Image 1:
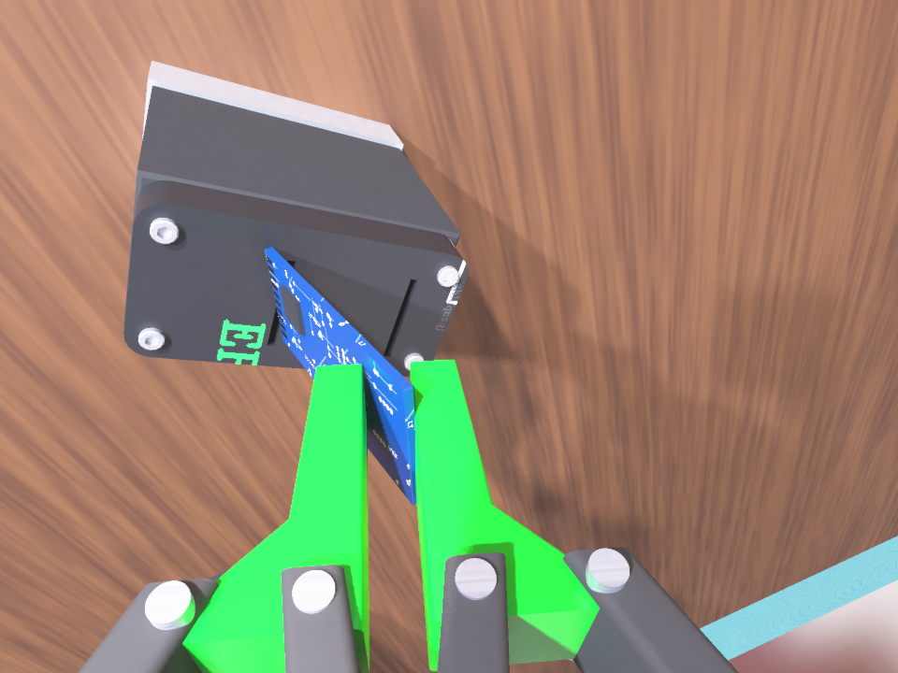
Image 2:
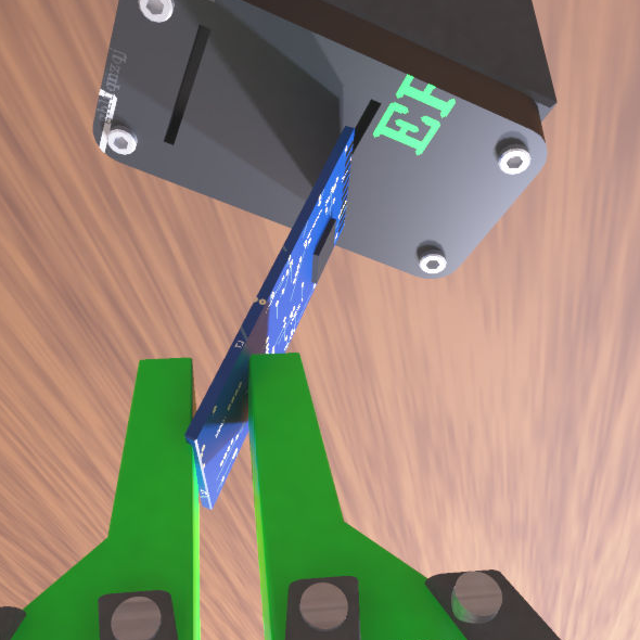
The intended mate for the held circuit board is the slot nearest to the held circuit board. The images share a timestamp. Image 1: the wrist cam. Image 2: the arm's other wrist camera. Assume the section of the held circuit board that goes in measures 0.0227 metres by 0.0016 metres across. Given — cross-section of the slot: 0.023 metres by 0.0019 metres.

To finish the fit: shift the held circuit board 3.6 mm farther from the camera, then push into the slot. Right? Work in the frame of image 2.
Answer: No. That move goes the wrong way. Swing the held circuit board's back end 14° right and 6° closer to the camera, pivoting on its tip. Roll it 20° clockwise, as seen from its back end. Shift the held circuit board 3.6 mm closer to the camera. Then push it straight in.
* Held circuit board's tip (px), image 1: [277, 295]
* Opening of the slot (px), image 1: [280, 305]
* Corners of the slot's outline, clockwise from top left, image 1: [287, 260], [296, 261], [275, 346], [267, 345]
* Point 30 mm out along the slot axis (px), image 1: [298, 392]
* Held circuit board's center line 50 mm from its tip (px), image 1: [382, 415]
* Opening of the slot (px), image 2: [345, 155]
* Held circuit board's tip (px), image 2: [345, 178]
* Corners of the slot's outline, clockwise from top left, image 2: [371, 98], [381, 103], [323, 204], [314, 201]
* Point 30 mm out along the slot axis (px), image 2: [332, 276]
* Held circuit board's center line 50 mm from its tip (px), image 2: [229, 415]
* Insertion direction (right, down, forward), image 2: [0.12, -0.75, 0.65]
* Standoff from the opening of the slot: 1.5 mm
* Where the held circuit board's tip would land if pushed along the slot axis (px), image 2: [345, 173]
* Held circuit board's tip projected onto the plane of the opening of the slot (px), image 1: [276, 291]
